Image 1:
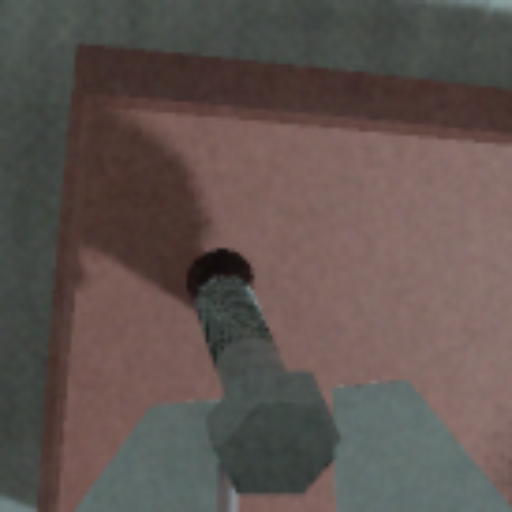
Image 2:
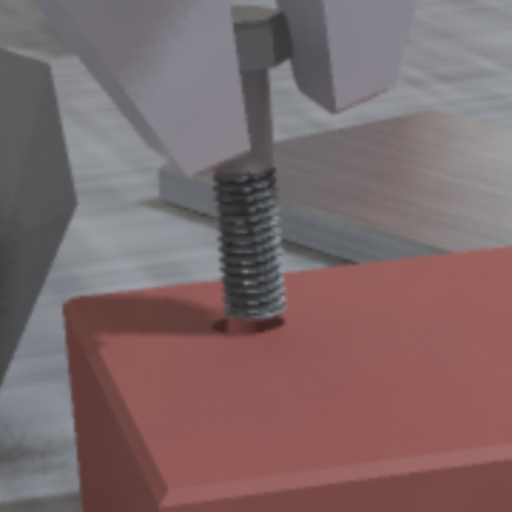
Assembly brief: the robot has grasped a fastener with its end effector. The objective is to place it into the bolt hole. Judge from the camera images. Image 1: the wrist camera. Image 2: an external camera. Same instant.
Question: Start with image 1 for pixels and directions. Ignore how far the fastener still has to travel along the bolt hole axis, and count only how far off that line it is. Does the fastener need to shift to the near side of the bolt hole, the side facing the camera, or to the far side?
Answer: near
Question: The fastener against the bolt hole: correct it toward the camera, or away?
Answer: toward the camera
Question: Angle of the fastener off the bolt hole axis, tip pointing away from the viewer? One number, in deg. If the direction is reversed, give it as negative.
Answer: 0
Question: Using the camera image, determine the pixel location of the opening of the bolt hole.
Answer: (219, 280)
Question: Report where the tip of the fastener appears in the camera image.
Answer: (224, 301)
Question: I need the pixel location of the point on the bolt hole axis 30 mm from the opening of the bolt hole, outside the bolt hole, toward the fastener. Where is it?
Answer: (296, 479)
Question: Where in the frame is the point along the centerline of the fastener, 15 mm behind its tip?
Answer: (257, 388)
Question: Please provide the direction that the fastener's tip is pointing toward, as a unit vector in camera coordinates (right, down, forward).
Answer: [-0.18, -0.32, 0.93]
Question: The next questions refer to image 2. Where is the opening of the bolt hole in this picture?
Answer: (248, 324)
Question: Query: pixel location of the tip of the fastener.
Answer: (255, 312)
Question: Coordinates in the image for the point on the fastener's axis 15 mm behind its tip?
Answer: (240, 121)
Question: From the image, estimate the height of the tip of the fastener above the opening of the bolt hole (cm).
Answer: 0.13 cm
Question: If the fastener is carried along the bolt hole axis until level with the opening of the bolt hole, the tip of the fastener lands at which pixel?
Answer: (256, 327)
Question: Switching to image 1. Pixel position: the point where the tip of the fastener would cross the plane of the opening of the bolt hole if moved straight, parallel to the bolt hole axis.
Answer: (222, 294)
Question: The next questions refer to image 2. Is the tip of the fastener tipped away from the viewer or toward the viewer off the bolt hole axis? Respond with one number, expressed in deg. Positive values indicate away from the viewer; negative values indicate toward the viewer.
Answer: 0
